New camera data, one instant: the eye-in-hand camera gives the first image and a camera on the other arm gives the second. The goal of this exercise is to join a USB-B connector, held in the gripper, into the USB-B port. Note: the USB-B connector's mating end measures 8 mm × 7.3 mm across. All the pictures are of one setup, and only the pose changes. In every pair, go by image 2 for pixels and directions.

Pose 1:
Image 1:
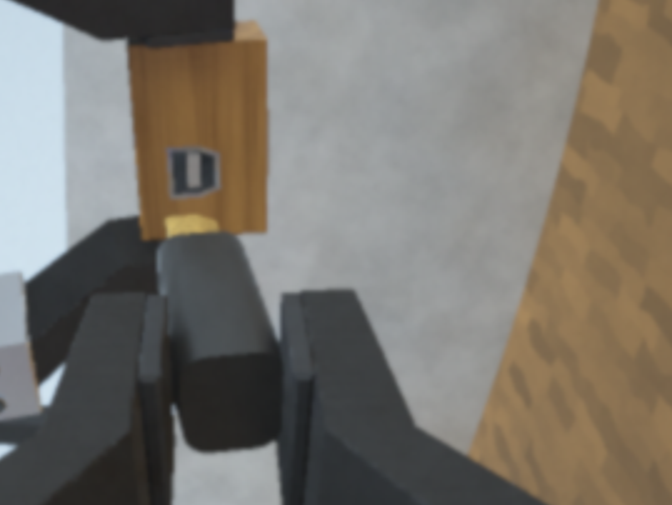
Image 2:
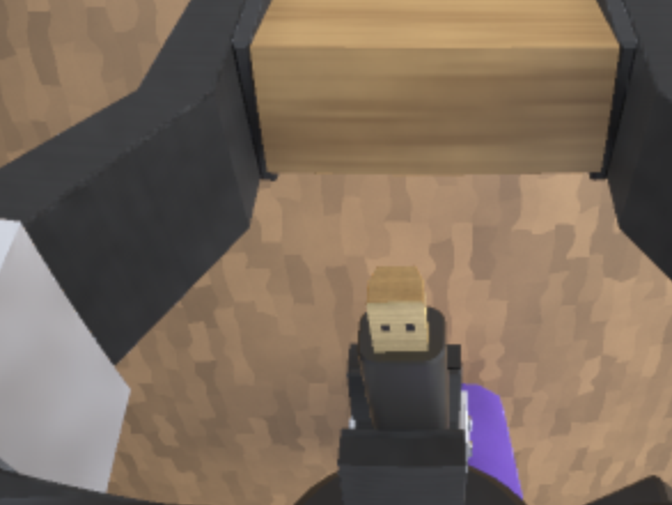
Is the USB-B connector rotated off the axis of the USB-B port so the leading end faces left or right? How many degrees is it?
3 degrees left
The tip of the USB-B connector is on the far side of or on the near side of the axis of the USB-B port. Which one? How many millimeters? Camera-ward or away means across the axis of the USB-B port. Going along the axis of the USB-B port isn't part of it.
2 mm to the near side

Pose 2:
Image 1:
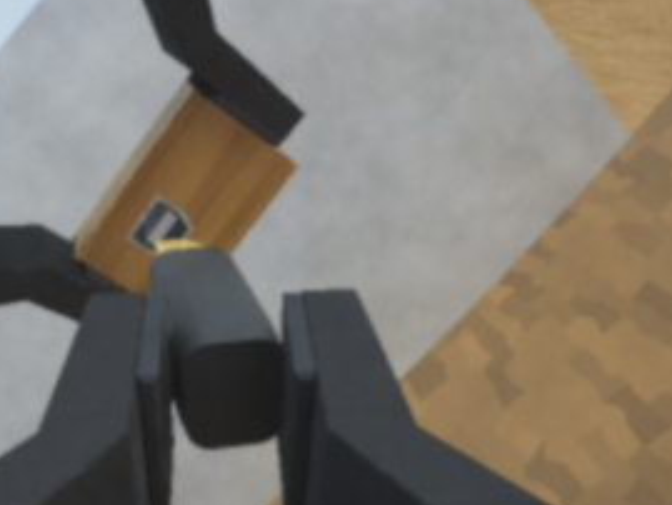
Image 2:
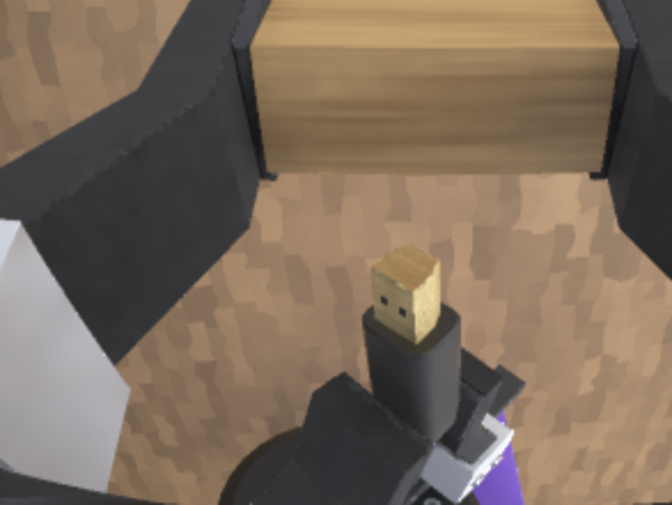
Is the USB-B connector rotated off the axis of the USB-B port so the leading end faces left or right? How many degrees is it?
1 degree left
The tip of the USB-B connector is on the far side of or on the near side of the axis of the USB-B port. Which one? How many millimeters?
0 mm

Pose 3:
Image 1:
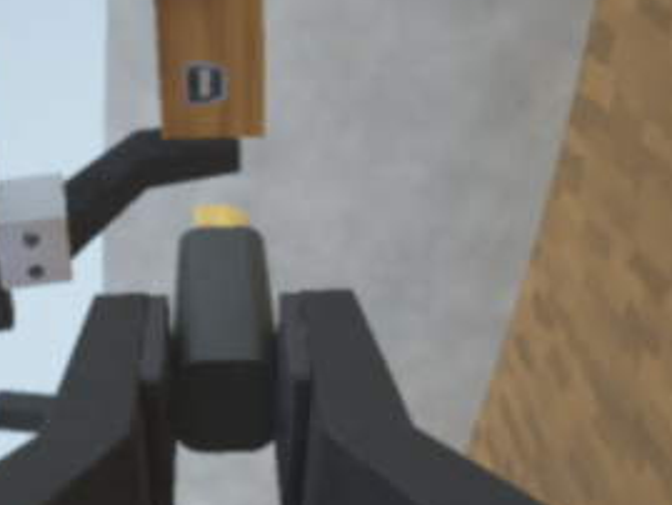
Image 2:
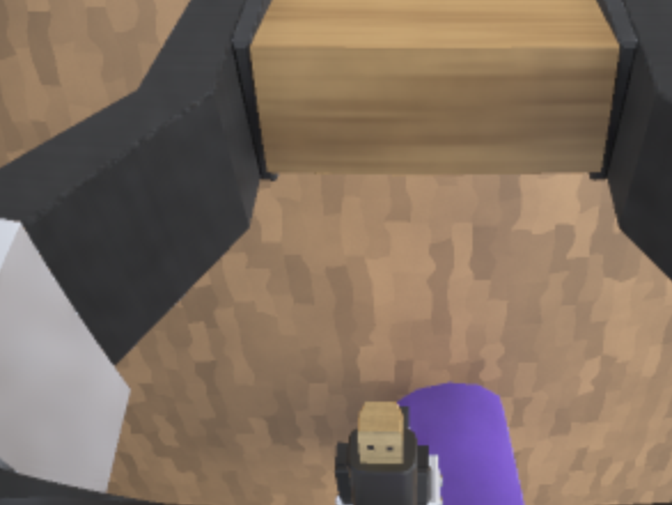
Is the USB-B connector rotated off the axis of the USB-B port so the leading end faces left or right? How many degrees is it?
1 degree right
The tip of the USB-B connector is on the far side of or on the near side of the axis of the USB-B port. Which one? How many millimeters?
2 mm to the far side

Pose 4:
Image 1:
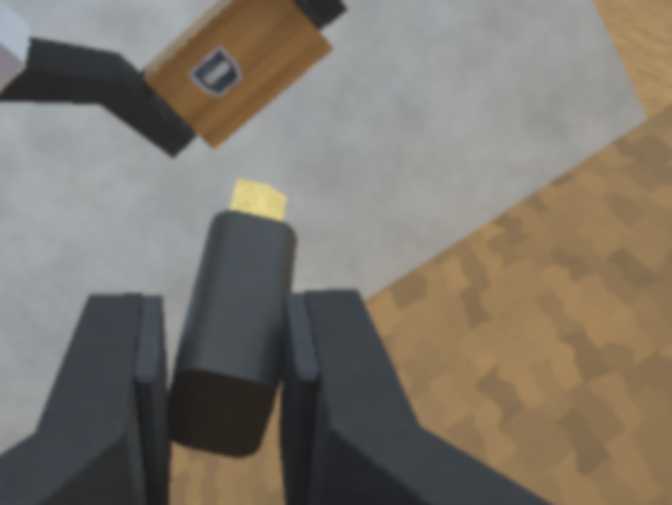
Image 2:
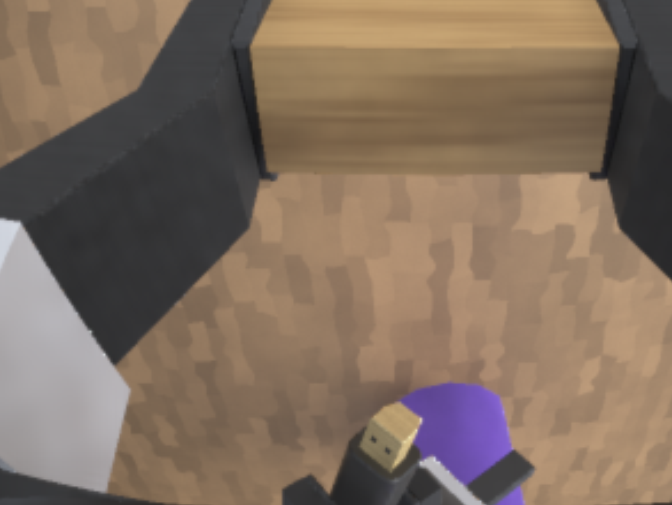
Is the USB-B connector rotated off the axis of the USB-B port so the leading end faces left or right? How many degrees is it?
14 degrees right
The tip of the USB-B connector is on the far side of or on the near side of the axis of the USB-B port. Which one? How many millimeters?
3 mm to the far side

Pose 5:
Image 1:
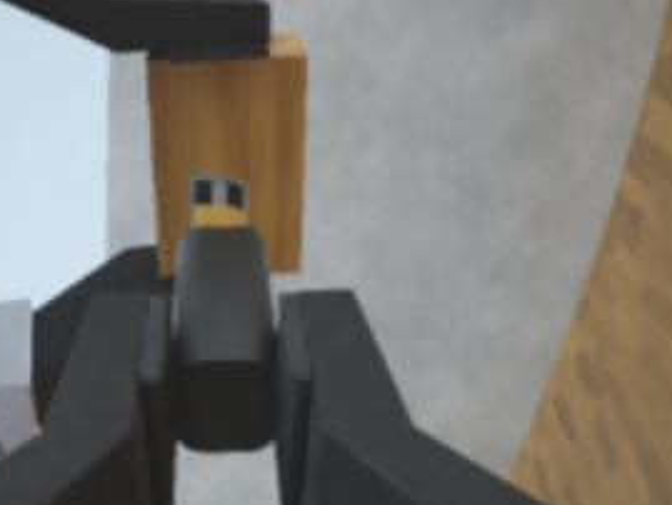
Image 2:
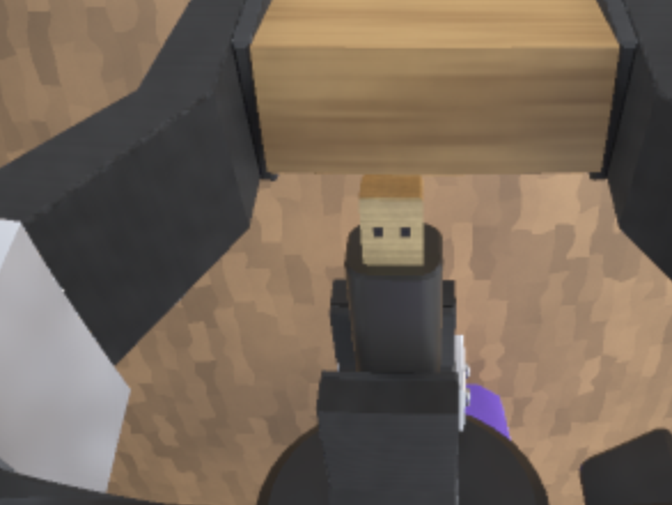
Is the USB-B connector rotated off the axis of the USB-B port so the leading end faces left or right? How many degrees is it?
0 degrees
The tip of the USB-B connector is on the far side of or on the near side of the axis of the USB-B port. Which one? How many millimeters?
0 mm

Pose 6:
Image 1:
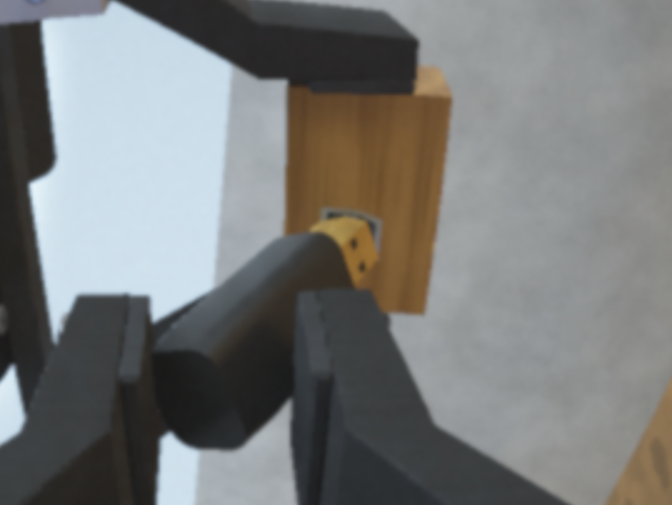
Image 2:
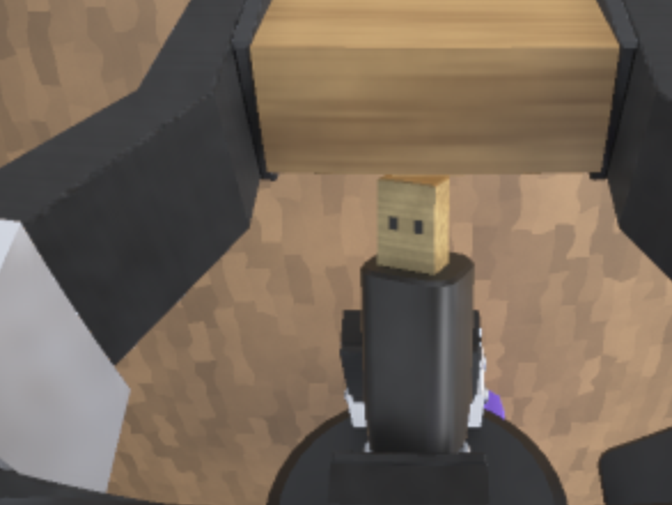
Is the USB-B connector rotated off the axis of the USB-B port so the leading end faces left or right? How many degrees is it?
1 degree right
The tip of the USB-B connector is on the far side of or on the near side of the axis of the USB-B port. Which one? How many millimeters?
0 mm
